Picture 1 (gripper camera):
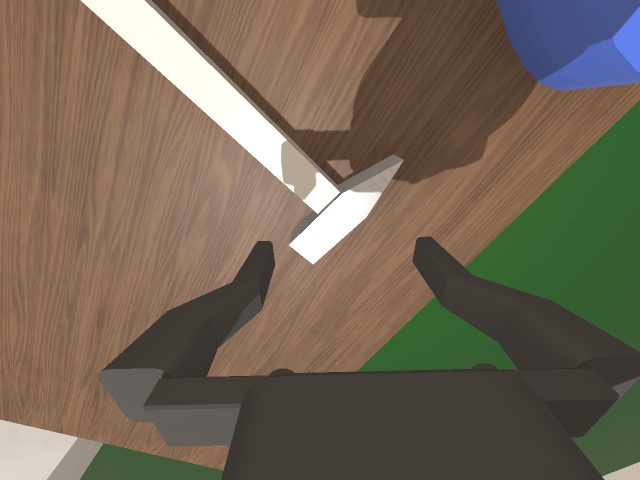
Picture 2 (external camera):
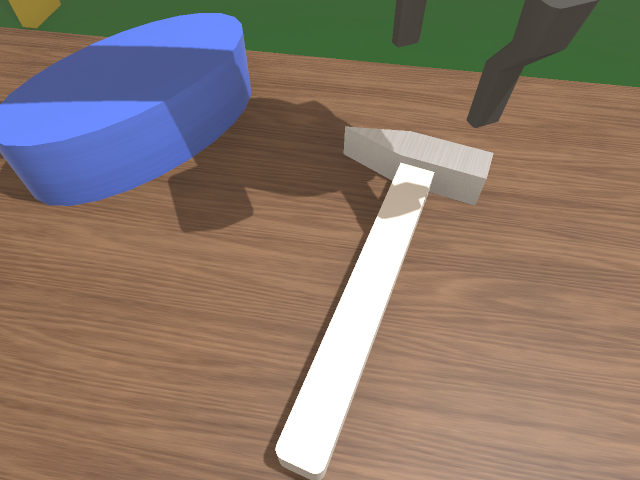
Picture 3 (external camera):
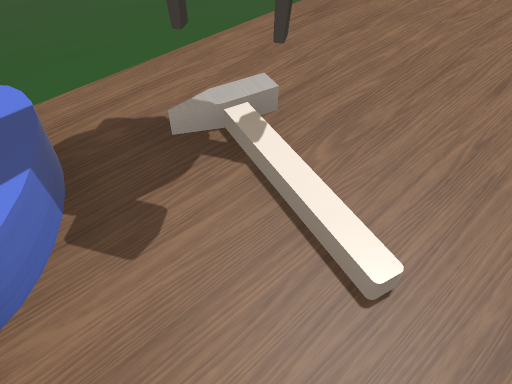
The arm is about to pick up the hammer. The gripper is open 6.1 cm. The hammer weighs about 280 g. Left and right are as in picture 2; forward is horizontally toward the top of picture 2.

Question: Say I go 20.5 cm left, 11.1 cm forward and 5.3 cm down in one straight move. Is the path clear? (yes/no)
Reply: no
